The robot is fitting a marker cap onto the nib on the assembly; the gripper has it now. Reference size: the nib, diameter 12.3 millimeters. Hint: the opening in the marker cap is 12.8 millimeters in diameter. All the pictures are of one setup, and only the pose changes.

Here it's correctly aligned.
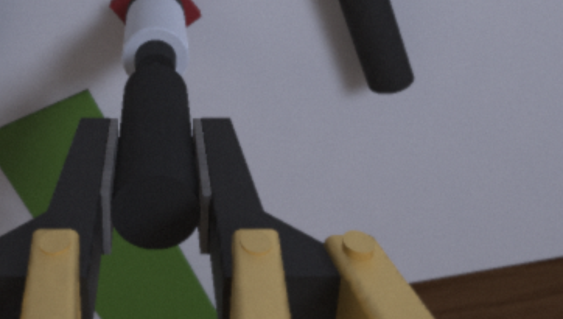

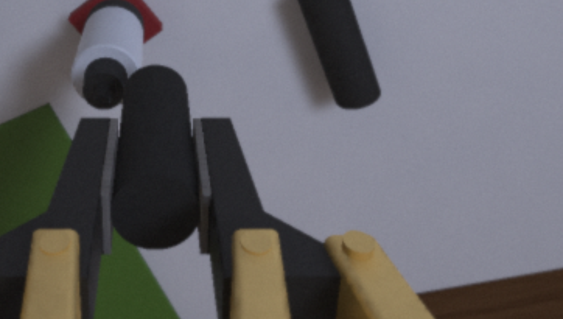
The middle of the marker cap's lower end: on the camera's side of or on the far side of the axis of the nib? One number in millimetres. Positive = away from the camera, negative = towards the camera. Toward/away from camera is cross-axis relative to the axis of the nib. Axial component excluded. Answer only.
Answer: -4.0
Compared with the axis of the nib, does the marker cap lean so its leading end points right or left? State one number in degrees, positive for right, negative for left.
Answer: 0

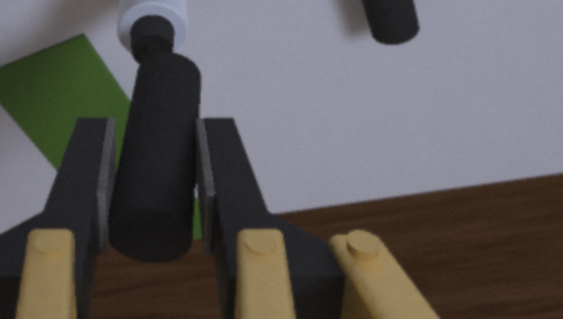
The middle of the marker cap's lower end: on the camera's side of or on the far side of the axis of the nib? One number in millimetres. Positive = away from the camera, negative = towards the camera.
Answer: 0.9
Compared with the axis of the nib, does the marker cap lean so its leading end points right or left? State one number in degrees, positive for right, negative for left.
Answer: 6

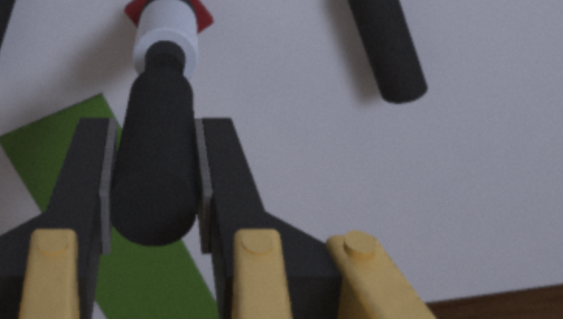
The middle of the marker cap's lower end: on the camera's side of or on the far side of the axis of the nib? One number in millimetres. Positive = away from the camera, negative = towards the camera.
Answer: 0.0
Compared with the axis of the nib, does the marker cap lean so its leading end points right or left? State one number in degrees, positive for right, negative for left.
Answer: 0

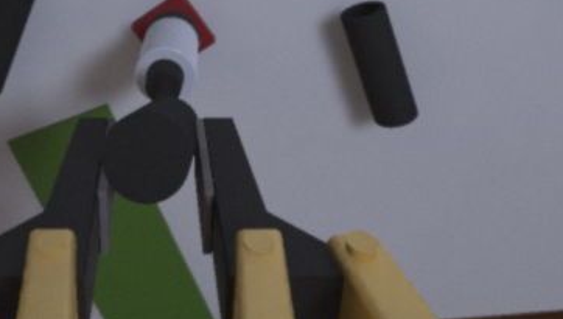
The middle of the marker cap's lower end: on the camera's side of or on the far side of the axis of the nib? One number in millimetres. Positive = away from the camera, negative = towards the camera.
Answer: -1.4
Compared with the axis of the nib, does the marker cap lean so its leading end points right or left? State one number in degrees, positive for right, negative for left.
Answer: 5

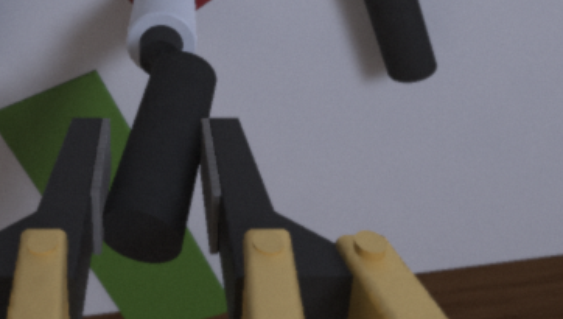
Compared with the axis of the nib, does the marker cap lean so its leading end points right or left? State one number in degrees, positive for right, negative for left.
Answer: 10

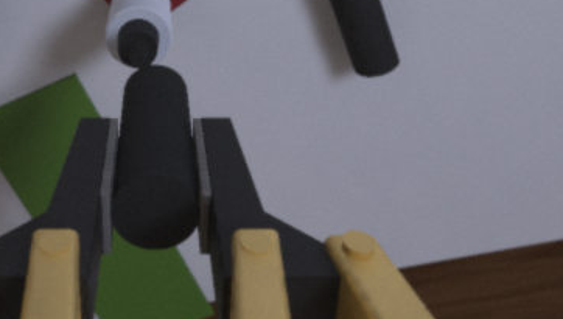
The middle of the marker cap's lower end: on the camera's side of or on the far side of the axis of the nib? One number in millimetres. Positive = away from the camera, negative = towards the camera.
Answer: 5.1
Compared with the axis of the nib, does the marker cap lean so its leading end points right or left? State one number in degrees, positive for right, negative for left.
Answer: 0
